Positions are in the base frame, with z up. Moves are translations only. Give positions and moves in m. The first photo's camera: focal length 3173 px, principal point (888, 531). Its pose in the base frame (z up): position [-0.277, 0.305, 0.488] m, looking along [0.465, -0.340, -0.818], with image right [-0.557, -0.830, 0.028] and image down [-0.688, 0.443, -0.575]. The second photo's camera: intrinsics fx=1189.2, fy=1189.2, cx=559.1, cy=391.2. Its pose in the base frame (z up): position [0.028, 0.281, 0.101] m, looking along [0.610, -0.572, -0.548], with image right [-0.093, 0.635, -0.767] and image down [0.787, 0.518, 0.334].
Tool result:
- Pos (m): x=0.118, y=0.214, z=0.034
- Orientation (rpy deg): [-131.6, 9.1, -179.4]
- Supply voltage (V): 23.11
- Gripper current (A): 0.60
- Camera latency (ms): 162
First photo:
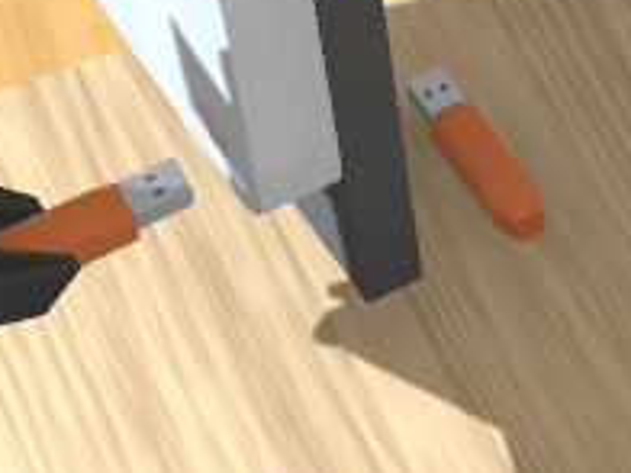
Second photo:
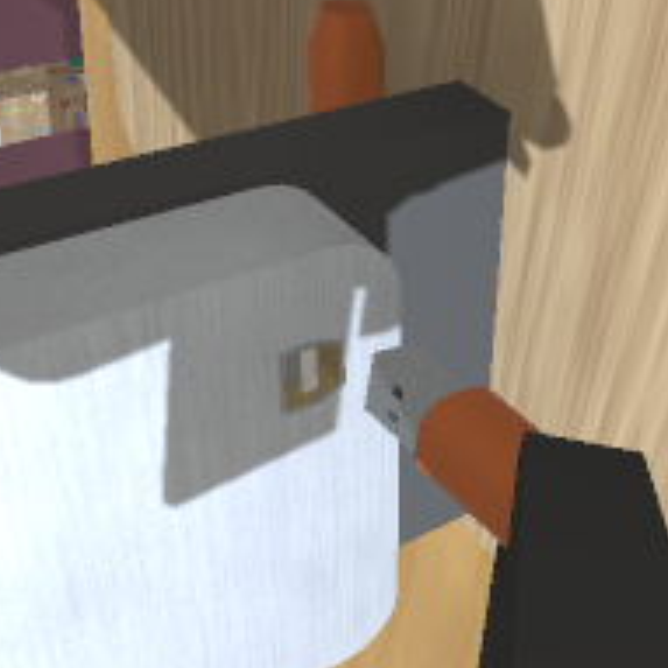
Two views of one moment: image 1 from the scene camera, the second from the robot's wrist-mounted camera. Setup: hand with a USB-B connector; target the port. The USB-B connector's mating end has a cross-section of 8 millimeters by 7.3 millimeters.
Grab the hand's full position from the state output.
x=0.118, y=0.214, z=0.034
